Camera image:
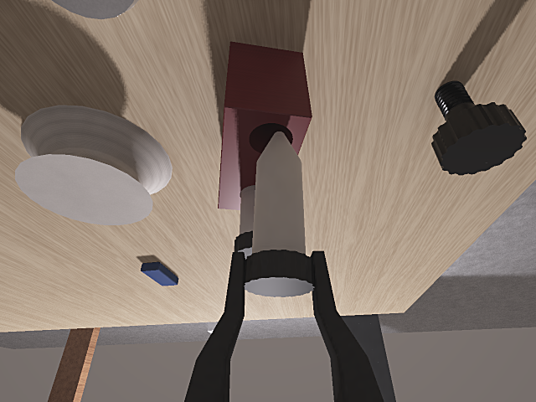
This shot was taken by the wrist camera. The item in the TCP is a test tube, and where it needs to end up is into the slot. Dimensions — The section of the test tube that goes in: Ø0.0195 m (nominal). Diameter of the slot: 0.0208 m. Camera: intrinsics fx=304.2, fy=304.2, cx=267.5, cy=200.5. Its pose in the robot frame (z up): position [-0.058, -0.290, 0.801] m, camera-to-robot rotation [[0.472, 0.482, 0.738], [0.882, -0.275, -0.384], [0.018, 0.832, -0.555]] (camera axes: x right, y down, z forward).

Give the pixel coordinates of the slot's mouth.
(270, 139)
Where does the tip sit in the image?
(279, 135)
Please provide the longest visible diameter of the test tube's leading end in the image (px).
11
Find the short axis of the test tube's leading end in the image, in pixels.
7
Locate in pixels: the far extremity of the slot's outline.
(271, 154)
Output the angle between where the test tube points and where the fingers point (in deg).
4
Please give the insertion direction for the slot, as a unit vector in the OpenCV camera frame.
[-0.02, -0.83, 0.55]
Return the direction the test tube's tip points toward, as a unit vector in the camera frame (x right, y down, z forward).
[0.02, -0.85, 0.52]
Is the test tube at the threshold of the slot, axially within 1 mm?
yes
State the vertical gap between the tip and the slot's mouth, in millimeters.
0.3
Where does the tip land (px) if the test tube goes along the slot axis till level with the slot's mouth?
(279, 134)
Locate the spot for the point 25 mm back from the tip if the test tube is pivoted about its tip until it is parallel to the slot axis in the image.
(281, 177)
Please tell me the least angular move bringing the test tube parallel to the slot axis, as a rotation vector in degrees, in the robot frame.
[-3, -1, 0]
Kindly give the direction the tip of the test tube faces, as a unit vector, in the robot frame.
[-0.02, 0.05, -1.00]
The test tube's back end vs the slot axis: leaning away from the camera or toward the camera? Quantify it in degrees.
2° away
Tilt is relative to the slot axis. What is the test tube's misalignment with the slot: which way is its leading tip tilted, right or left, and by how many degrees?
Right, 2 degrees
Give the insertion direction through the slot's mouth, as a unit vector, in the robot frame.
[0.00, 0.00, -1.00]
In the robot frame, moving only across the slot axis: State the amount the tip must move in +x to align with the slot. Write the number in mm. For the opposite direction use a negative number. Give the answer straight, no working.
1.1
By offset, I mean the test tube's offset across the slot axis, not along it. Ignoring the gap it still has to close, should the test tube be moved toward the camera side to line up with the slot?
No
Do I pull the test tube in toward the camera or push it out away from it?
Push it out away from the camera, 3.1 mm.
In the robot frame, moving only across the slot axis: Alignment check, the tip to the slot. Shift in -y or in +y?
-y
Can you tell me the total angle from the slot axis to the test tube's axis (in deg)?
3
